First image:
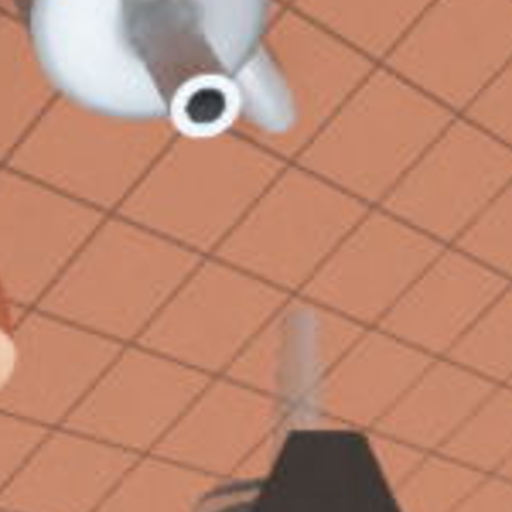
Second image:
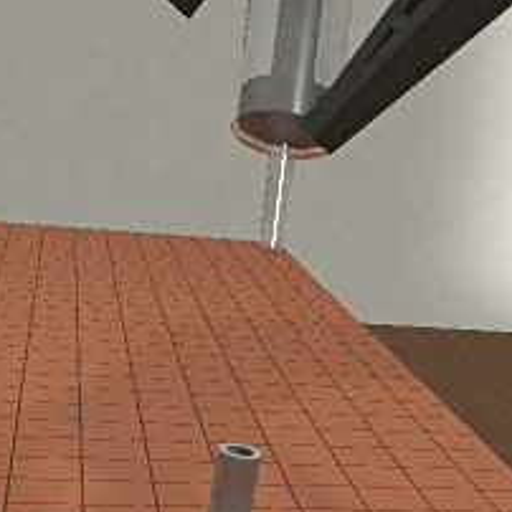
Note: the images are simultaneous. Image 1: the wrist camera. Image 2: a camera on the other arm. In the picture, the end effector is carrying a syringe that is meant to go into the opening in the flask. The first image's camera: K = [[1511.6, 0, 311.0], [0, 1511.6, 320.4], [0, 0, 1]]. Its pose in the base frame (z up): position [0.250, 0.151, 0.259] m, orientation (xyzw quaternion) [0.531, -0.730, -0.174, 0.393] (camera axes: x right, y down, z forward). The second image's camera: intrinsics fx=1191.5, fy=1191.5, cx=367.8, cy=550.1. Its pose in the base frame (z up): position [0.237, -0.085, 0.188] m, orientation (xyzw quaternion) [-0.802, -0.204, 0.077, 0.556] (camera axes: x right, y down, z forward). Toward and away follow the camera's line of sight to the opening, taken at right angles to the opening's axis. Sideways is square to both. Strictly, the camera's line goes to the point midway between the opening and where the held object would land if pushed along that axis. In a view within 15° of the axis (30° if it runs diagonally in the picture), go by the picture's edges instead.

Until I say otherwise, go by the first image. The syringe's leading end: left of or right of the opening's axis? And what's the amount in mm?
2.6 mm left
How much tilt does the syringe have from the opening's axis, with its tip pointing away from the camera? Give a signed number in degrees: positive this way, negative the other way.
-11
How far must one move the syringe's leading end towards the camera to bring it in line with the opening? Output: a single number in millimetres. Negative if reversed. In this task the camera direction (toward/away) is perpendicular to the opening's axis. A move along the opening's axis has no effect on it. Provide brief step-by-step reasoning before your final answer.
The first image: tip at [299, 318], opening at [206, 106]
The second image: tip at [270, 251], opening at [240, 450]
Let g be the gap along the axis, d the offset away from the first image's camera, and s the offset to the right in the first image
s ≈ -2.6 mm
In the first image it looks 25.1 mm out along the axis: 0.59 g + 0.81 d + 0.01 s = 25.1
In the second image it looks 39.2 mm out along the axis: 0.95 g + 0.08 d - 0.31 s = 39.2
Solving: g = 40.3 mm, d = 1.7 mm
Answer: +1.7
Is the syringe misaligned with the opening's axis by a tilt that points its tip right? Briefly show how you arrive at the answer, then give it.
Tip at [299, 318]
10 mm back along its center line: [297, 400]
If it were straight, that would be at [332, 377]
The difference has a component of 41.4 px left
At about 9.46 px/mm, that's 41.4 / 9.46 = 4.4 mm
Its back end leans asin(4.4 / 10) = 26° that way, so its tip points right
Answer: yes
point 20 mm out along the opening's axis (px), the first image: [255, 193]
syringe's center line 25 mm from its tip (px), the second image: [285, 129]
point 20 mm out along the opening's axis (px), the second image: [257, 356]
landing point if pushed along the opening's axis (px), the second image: [236, 445]
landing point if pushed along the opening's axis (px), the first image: [193, 126]
